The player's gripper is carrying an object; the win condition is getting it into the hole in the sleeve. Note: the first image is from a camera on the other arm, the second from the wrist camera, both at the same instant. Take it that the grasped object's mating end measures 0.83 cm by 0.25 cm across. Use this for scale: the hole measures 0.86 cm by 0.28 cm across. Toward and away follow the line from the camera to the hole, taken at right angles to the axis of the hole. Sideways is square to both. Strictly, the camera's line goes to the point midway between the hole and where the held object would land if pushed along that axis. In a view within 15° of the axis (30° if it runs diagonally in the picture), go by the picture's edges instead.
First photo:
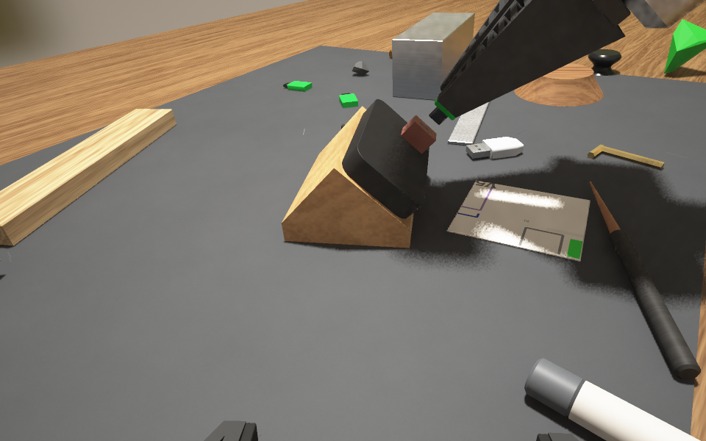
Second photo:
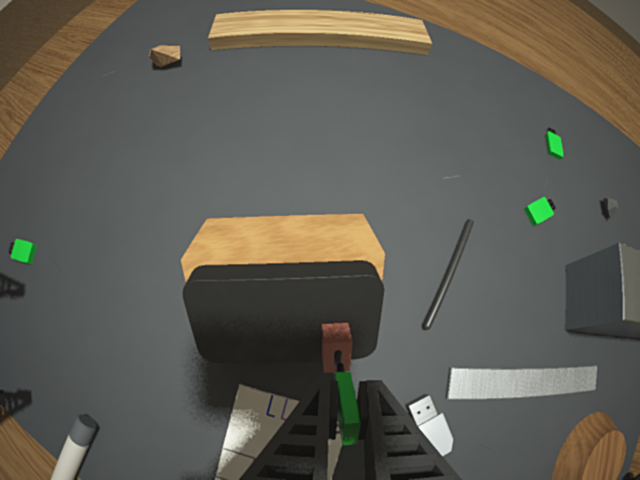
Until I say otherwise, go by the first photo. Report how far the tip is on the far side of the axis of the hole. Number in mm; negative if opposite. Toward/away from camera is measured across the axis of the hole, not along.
0.0
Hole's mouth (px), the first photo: (425, 127)
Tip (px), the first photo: (434, 120)
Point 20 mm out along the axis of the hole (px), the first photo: (452, 101)
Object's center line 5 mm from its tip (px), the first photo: (440, 113)
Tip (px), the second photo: (339, 370)
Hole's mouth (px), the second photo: (337, 358)
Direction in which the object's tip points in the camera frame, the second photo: [-0.08, -0.42, 0.90]
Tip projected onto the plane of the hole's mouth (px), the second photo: (337, 358)
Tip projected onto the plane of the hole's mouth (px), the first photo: (425, 127)
